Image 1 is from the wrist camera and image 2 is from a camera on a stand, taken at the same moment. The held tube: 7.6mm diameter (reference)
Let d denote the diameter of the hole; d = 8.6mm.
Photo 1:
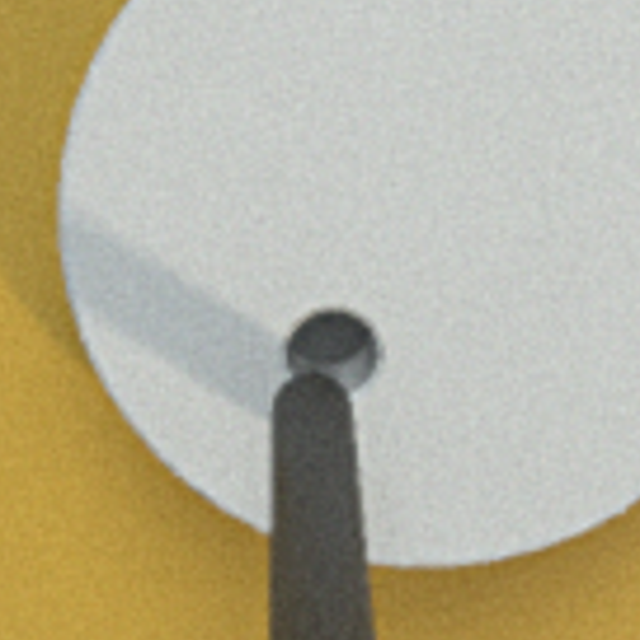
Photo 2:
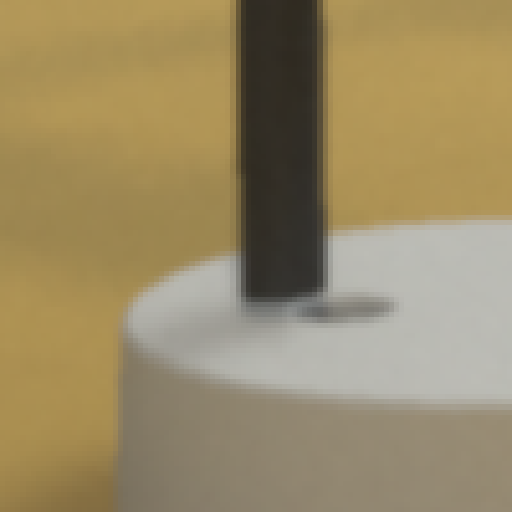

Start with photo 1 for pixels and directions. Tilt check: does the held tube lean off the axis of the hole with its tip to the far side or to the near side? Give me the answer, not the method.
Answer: Near side
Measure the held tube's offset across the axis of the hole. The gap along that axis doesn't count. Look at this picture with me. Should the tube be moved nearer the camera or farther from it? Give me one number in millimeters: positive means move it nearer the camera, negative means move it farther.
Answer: +4.5 mm
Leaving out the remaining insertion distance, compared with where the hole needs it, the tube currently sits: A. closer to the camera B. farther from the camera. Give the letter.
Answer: B
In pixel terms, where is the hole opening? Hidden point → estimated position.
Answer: [332, 356]
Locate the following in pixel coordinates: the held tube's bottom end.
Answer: [312, 410]
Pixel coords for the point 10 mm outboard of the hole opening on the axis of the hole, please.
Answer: [336, 385]
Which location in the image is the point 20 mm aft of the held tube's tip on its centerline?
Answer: [315, 487]
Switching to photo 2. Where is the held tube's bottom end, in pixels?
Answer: [283, 291]
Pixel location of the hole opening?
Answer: [340, 308]
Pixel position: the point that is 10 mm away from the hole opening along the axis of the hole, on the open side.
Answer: [343, 195]
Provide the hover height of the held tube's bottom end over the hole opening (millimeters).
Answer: 1.9
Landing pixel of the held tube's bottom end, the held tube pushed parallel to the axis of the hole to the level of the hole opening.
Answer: [282, 313]
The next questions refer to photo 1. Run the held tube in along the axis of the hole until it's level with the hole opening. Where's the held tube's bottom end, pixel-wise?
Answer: [311, 405]
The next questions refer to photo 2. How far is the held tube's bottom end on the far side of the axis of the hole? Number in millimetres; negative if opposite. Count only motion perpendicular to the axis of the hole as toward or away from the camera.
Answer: -1.3
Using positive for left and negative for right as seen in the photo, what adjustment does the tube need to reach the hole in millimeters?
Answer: -5.0 mm
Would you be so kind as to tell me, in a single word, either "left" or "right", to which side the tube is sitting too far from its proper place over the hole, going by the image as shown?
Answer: left
